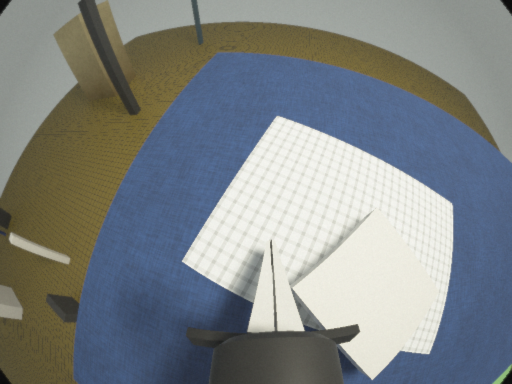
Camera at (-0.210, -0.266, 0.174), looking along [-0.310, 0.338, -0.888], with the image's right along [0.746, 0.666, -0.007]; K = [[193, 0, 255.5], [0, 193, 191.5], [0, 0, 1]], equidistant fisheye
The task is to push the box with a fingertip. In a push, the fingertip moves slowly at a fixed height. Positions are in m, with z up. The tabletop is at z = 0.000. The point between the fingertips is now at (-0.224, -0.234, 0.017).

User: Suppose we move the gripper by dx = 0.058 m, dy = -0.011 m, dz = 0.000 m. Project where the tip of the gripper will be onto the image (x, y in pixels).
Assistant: (316, 298)

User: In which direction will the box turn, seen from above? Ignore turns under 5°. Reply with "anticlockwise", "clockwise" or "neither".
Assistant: anticlockwise

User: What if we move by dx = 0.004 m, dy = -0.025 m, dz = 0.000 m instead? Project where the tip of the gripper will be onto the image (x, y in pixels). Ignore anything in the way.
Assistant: (253, 270)

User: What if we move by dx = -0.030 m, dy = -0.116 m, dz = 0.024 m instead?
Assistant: (135, 315)
